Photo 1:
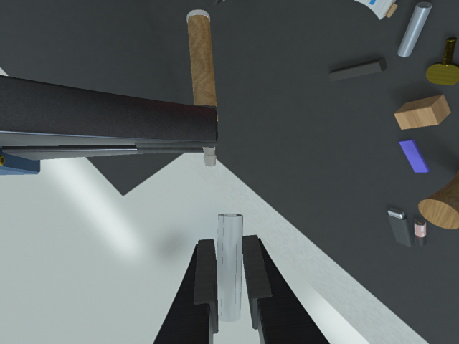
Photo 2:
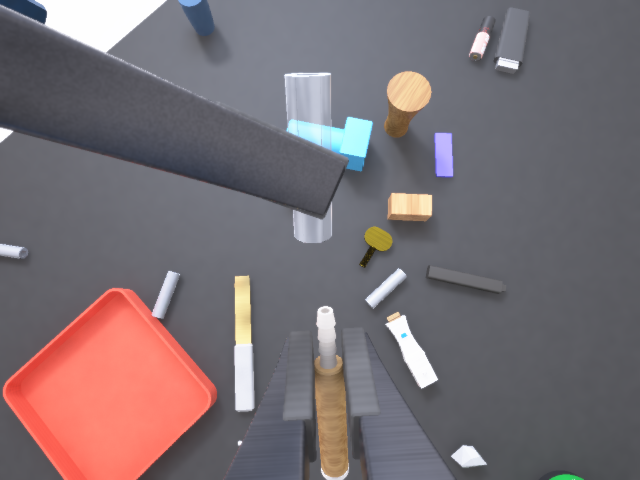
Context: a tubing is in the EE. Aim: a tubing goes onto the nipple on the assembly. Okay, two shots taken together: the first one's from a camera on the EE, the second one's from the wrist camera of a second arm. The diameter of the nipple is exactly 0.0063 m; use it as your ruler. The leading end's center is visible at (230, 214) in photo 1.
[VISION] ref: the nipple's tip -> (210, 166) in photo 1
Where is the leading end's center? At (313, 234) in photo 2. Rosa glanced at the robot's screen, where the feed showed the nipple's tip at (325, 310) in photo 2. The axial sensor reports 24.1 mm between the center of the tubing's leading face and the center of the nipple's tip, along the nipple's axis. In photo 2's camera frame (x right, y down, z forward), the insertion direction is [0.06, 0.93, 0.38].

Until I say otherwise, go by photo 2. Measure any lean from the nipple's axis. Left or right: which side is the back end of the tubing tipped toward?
Right
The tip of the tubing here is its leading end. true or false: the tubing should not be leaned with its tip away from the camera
true
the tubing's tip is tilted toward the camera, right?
no
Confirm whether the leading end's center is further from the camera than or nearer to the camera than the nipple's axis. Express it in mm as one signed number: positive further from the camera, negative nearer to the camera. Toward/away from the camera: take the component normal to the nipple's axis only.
7
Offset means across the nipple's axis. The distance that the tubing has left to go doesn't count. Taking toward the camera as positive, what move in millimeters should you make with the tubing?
7 mm
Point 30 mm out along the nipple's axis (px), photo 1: (215, 228)
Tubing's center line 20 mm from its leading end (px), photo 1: (229, 256)
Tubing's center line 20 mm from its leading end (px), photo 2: (311, 175)
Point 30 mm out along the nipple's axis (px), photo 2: (319, 225)
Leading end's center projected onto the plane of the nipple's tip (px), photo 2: (317, 299)
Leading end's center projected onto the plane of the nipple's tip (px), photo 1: (226, 165)
